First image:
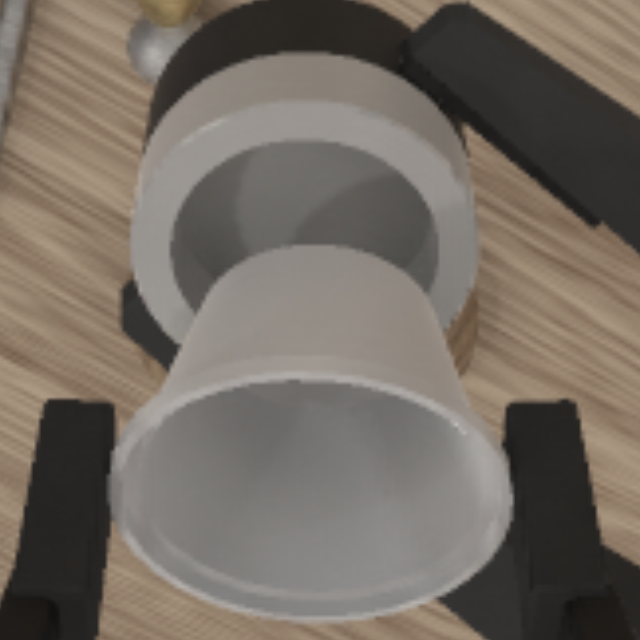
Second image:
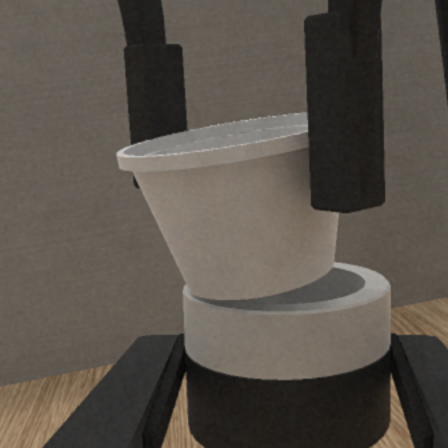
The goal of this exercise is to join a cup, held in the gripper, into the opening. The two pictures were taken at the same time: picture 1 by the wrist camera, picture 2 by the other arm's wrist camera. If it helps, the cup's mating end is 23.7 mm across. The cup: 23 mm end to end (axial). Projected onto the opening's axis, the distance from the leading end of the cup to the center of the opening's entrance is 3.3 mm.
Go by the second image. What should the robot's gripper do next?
Tilt the cup's back end 8° right and 5° farther from the camera, pivoting on its leading end. Shift the cup 4.2 mm right and 5.7 mm farther from the camera. Then slide it straight in.
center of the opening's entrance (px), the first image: [304, 254]
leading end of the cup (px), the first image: [317, 330]
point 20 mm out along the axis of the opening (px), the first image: [304, 378]
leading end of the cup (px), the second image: [261, 271]
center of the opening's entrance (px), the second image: [286, 281]
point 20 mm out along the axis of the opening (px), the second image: [284, 164]
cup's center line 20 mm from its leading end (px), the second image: [239, 149]
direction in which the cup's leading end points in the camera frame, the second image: [0.16, 0.97, 0.20]
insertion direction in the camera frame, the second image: [0.02, 0.99, 0.12]
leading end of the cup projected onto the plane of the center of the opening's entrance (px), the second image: [261, 291]
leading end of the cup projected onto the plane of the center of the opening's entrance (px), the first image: [317, 311]
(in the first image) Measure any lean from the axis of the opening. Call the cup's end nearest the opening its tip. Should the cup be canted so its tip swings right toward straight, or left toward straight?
Left
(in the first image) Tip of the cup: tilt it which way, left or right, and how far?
2° to the left
